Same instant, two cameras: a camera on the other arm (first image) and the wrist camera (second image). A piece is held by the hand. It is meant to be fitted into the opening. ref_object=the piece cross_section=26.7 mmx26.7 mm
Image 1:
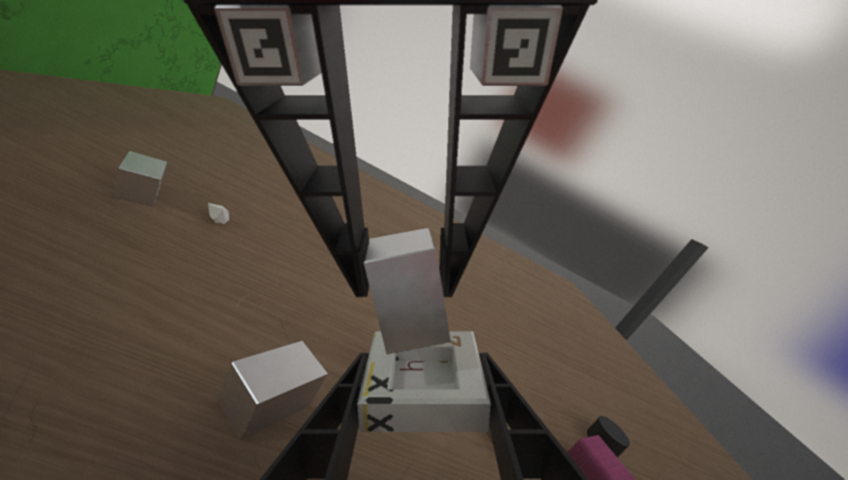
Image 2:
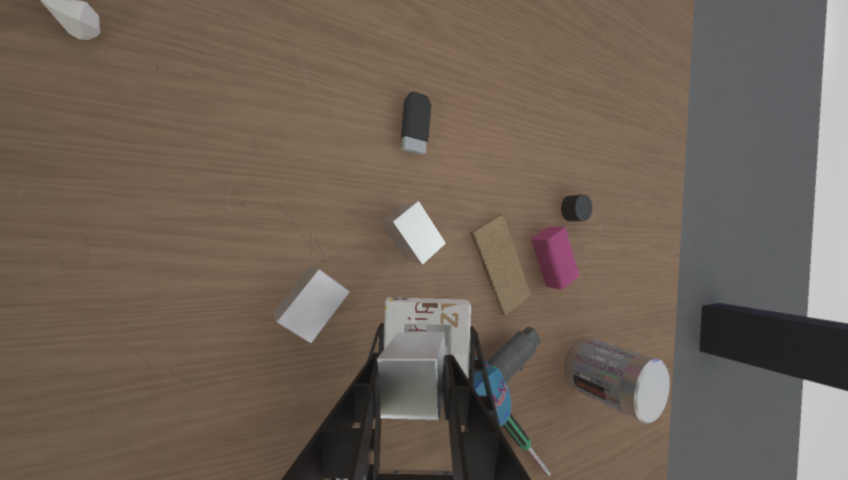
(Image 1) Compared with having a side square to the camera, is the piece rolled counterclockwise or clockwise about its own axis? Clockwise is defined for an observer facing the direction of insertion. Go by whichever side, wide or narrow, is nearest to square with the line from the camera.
Clockwise

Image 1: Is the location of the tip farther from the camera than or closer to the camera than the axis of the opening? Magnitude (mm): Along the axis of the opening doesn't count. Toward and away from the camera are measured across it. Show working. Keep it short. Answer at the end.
Image 1: tip at [416, 330], opening at [423, 365]
Image 2: tip at [422, 355], opening at [426, 348]
Let g be the gap along the axis, d the offset away from image 1's camera, and s the offset to the right in image 1
s ≈ -3.0 mm
In image 1 it looks 14.3 mm out along the axis: 0.77 g + 0.64 d + 0.01 s = 14.3
In image 2 it looks 3.9 mm out along the axis: 0.32 g - 0.94 d + 0.1 s = 3.9
Solving: g = 17.4 mm, d = 1.5 mm
Answer: 1.5 mm farther

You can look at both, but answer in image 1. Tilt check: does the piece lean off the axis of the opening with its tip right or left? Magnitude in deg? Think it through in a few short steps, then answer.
Tip at [416, 330]
30 mm back along its center line: [404, 269]
If it were straight, that would be at [416, 268]
The difference has a component of 11.8 px left
At about 2.41 px/mm, that's 11.8 / 2.41 = 4.9 mm
Its rear end leans asin(4.9 / 30) = 9° that way, so its tip points right
Answer: 9 degrees right

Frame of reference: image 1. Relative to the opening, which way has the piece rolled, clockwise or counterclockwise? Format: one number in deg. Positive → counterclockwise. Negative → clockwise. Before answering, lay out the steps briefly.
Across its tip, its midline runs from [388, 336] to [445, 325]
Matched to the opening, that would run from [388, 334] to [445, 326]
So it's rolled about 5° counterclockwise
Answer: +5

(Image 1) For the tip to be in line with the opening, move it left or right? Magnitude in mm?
3.0 mm right
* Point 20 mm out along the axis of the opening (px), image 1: [423, 327]
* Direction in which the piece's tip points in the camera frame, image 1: [0.16, 0.93, 0.33]
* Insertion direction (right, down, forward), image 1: [0.00, 0.94, 0.33]
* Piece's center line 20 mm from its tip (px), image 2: [416, 369]
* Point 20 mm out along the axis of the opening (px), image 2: [427, 360]
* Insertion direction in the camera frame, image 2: [-0.02, -0.01, 1.00]
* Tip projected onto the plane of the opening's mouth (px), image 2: [421, 345]
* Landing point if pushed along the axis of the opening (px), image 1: [417, 362]
